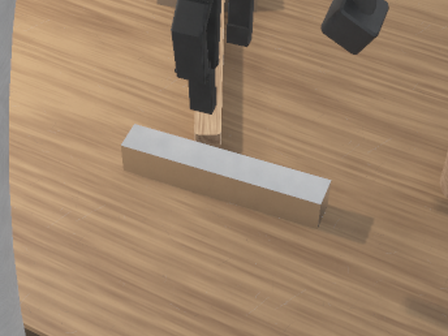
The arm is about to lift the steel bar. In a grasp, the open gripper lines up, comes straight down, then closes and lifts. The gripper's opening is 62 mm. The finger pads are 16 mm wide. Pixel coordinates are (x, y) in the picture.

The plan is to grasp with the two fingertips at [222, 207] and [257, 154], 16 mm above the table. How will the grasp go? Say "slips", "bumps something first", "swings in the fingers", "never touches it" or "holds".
holds
